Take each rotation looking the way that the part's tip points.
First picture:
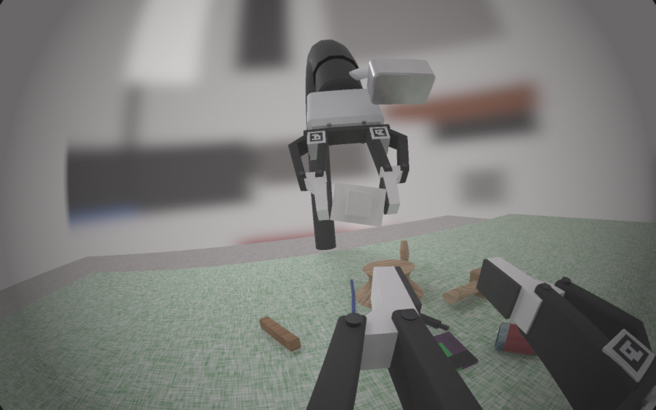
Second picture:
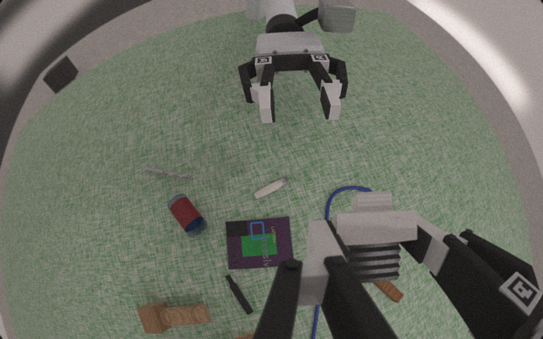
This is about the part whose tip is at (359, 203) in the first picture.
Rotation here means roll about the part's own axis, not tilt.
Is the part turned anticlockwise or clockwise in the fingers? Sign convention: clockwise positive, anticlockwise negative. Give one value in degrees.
-13
